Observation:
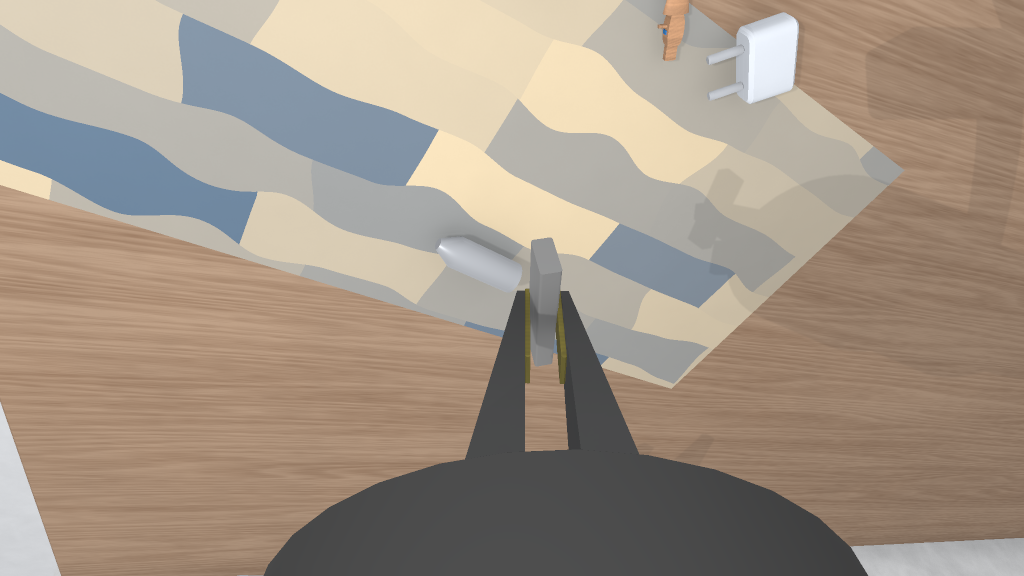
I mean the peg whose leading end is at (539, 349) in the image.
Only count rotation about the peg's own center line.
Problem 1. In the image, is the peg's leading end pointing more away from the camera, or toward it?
Away
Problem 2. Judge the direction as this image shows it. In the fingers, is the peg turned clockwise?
No
